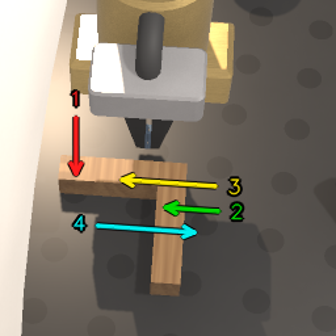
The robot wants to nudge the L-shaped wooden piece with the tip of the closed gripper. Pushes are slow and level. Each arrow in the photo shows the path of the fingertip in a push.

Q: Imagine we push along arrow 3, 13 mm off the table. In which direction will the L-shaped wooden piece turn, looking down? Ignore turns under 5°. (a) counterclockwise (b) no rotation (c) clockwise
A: a
